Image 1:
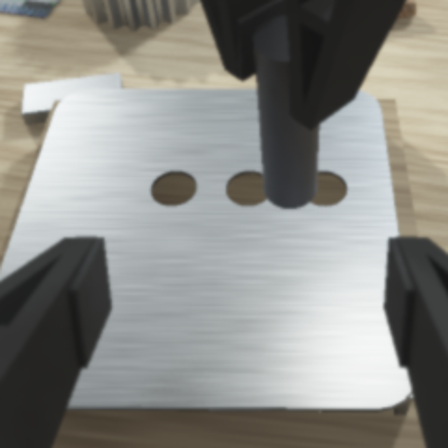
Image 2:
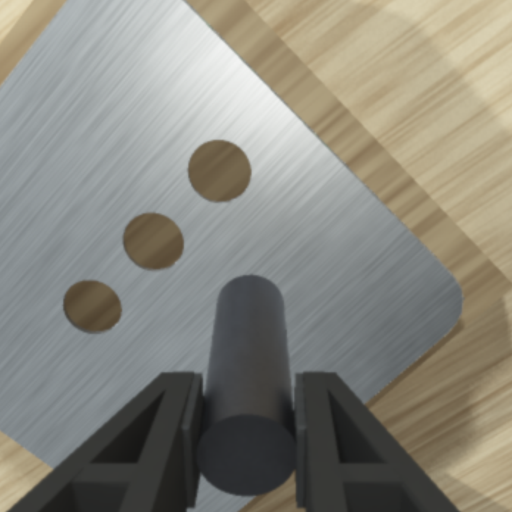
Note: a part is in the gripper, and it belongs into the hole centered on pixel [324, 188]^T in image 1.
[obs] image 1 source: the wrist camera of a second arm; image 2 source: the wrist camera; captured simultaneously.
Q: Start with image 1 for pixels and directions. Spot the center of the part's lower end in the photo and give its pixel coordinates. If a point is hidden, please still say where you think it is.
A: (290, 187)
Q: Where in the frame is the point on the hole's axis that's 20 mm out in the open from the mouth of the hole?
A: (327, 141)
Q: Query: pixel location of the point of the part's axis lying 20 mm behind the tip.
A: (289, 133)
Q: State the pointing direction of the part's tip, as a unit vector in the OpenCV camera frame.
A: [0.03, 0.61, 0.79]
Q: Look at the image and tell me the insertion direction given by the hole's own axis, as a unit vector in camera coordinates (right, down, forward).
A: [0.01, 0.66, 0.75]
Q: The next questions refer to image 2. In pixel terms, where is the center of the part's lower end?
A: (250, 306)
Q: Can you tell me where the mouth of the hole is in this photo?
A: (219, 172)
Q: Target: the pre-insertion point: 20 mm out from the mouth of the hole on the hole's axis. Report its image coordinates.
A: (210, 191)
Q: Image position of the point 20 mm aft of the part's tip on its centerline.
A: (249, 355)
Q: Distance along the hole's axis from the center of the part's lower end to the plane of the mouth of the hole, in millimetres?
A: 25.1 mm
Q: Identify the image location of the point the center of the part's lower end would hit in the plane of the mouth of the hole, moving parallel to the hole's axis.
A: (254, 265)
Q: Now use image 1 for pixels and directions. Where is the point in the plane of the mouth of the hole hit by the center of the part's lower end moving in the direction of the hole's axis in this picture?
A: (289, 245)
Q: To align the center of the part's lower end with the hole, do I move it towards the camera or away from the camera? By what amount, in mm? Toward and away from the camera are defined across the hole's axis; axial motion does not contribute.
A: 21.1 mm away
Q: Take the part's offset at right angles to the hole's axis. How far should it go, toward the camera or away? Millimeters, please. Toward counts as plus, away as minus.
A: -21.1 mm
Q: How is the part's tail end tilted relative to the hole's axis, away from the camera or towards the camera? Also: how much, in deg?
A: 3 deg towards
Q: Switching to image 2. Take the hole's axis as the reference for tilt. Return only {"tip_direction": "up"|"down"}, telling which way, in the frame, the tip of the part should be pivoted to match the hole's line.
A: {"tip_direction": "down"}
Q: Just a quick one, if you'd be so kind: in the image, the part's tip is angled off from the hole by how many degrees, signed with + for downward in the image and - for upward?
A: -3°
